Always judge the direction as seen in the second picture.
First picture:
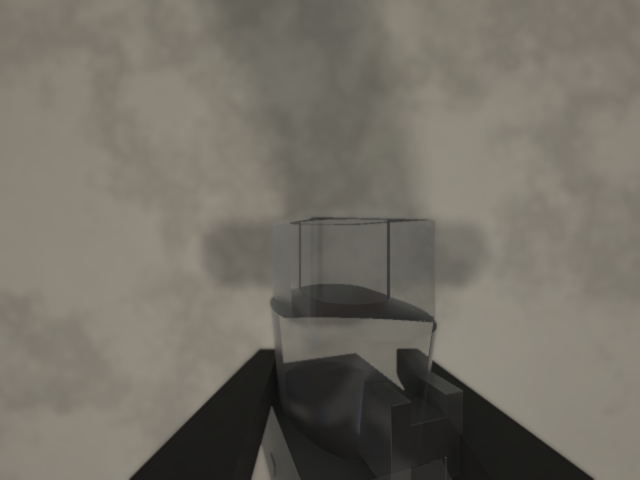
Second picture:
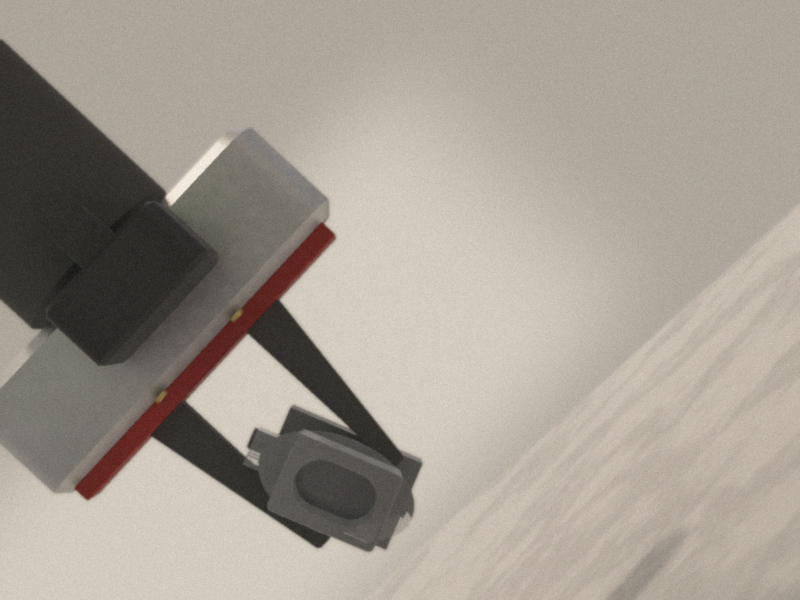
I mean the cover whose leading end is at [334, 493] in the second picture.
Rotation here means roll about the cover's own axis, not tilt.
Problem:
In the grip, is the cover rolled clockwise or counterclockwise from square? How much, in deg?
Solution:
Counterclockwise, 20°

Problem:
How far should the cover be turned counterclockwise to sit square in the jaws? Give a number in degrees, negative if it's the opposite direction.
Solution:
-20
